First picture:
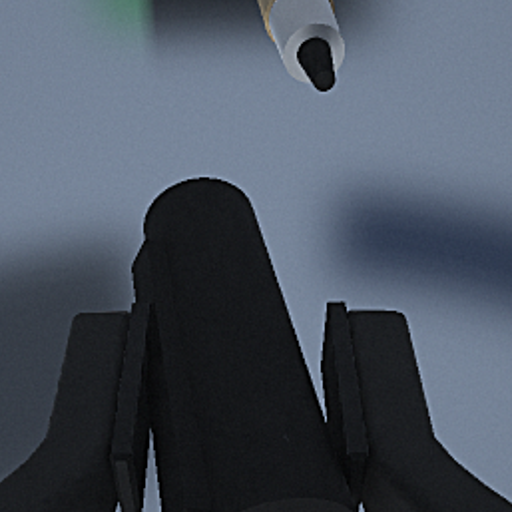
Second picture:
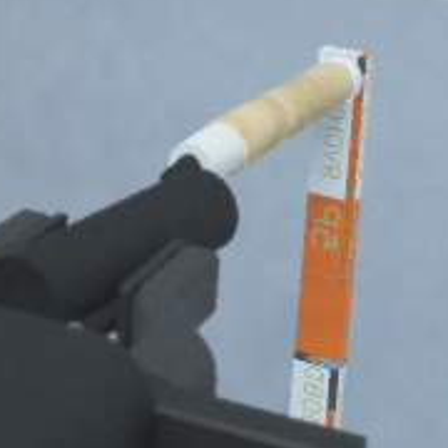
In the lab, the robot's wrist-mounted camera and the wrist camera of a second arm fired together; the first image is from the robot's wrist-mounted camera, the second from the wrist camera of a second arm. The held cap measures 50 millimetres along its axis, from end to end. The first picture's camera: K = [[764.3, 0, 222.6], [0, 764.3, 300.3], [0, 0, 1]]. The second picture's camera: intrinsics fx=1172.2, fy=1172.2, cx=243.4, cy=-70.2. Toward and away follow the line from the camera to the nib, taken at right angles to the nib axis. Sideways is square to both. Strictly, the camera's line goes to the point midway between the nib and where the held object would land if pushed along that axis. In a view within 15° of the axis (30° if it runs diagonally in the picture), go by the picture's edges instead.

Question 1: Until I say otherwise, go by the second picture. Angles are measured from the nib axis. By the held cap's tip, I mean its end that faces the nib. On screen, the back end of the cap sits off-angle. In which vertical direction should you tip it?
Down
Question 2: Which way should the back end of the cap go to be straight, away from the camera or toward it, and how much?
Toward the camera, 4 degrees.
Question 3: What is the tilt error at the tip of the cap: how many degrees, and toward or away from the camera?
4° toward the camera
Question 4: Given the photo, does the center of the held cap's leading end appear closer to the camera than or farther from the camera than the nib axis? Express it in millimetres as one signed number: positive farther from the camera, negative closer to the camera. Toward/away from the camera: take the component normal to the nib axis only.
-21.0
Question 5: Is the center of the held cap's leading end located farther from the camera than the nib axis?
No
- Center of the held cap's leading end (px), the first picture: (199, 224)
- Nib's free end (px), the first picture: (324, 81)
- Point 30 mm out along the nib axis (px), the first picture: (365, 187)
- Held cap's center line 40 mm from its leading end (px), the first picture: (256, 460)
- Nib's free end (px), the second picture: (167, 179)
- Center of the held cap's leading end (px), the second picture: (202, 208)
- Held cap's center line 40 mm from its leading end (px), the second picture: (61, 284)
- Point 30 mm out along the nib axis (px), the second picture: (88, 225)
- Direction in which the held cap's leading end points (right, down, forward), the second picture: [0.51, -0.08, 0.86]
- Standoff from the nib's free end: 26.3 mm
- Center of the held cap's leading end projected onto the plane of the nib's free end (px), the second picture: (262, 168)
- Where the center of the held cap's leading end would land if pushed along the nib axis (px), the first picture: (190, 128)
